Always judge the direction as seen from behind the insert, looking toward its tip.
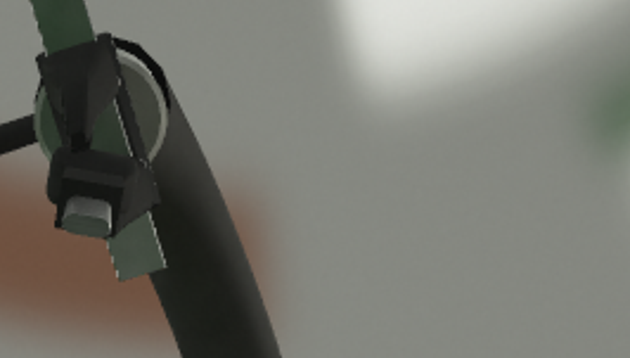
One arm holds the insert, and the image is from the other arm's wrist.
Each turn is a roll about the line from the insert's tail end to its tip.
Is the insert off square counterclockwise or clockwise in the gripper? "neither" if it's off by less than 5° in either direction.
Counterclockwise

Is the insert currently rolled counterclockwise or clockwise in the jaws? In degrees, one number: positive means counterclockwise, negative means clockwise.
+28
